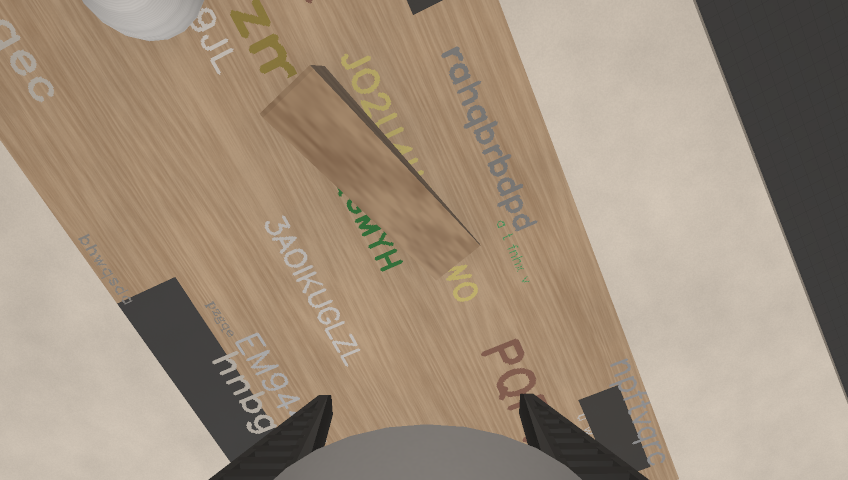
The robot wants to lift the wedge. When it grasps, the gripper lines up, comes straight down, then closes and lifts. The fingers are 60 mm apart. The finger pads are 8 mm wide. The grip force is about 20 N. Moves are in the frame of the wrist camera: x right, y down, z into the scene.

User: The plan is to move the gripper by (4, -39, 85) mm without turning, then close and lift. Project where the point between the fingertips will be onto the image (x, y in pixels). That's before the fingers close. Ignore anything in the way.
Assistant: (432, 266)

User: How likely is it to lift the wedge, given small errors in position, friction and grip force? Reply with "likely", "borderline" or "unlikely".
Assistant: unlikely

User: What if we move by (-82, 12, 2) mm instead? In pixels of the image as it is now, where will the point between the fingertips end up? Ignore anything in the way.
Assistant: (174, 439)

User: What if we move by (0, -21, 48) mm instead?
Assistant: (425, 316)

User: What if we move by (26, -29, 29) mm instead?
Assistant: (495, 303)

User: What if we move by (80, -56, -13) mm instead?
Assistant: (696, 228)

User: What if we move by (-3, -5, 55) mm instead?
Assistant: (419, 350)

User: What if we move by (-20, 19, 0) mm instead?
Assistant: (364, 463)

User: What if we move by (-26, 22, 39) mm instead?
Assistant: (359, 426)
